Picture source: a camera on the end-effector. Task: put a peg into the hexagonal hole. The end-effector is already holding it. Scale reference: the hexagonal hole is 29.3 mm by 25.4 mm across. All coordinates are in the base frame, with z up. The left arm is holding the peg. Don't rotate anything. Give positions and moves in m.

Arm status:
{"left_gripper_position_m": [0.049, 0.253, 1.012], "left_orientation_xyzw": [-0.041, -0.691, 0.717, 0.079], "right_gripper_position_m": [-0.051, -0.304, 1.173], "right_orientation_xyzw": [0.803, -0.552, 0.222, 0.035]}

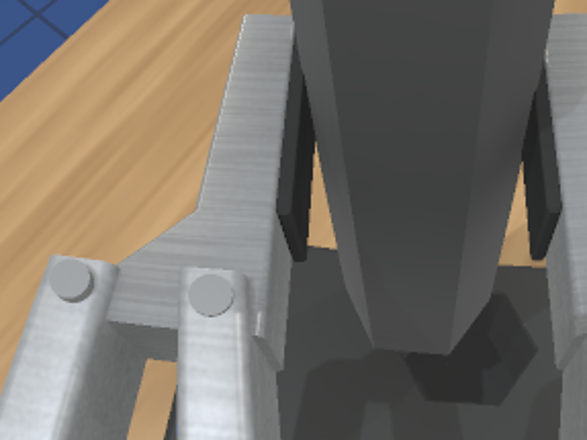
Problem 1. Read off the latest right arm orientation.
[0.803, -0.552, 0.222, 0.035]
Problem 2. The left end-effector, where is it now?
[0.049, 0.253, 1.012]
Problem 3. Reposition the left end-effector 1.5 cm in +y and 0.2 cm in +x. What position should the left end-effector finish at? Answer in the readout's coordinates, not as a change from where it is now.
[0.051, 0.268, 1.012]
